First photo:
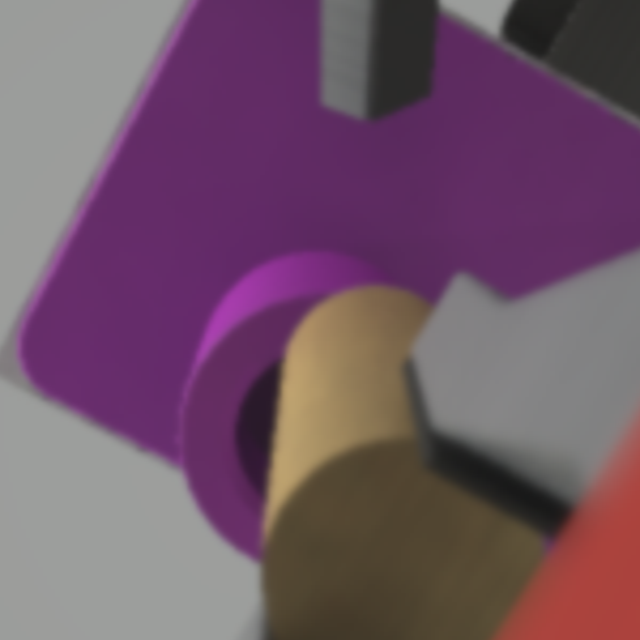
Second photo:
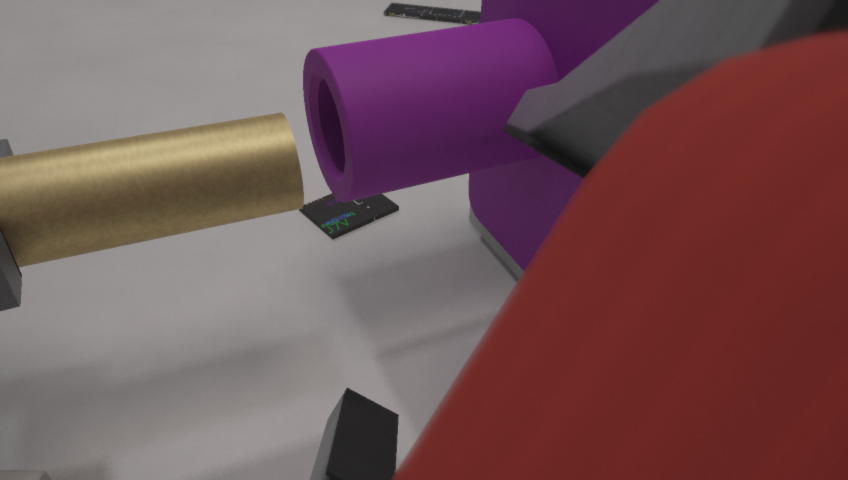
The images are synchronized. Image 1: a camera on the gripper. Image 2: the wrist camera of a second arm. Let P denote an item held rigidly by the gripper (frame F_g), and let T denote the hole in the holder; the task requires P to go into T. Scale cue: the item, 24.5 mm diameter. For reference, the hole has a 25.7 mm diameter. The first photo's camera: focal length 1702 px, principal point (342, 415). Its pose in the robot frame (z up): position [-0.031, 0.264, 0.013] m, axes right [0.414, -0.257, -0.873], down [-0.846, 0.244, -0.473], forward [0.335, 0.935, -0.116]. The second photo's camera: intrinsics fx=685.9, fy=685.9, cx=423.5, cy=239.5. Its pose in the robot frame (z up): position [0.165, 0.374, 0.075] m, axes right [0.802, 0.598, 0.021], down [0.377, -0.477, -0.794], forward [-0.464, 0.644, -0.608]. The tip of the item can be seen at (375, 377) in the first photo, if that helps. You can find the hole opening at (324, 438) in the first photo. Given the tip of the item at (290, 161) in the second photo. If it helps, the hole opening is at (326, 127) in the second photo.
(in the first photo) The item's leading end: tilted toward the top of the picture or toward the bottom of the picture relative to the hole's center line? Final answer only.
Up
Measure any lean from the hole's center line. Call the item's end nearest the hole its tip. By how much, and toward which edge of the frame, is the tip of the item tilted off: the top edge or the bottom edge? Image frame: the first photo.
2° toward the top edge
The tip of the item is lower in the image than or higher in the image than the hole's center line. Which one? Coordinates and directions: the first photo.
Higher
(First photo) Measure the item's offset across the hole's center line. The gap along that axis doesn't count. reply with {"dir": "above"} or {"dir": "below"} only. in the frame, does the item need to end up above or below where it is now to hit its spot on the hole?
{"dir": "below"}
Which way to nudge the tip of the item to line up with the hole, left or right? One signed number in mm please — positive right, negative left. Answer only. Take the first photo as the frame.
-6.5
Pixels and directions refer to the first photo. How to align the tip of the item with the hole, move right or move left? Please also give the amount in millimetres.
6.5 mm left
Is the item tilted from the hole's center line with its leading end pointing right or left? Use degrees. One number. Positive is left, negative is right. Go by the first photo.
-1
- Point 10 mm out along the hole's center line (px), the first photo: (326, 453)
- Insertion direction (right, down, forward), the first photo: [-0.03, -0.19, 0.98]
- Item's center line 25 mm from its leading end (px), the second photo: (188, 180)
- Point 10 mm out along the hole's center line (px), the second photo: (290, 134)
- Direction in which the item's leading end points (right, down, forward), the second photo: [0.92, -0.22, 0.32]
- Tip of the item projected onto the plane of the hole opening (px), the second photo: (342, 150)
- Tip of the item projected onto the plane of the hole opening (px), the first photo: (370, 361)
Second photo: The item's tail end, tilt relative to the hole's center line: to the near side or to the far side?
Far side
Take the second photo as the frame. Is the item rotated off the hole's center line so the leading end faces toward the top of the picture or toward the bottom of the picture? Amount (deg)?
1° down
